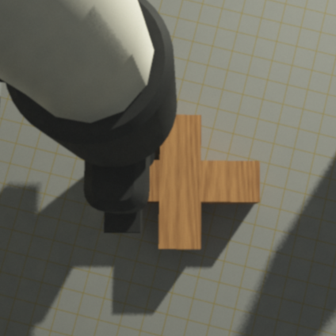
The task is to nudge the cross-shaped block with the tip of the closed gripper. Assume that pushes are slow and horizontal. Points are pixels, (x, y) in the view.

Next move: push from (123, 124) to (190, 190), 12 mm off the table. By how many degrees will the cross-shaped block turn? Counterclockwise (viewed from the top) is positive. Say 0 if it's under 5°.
0
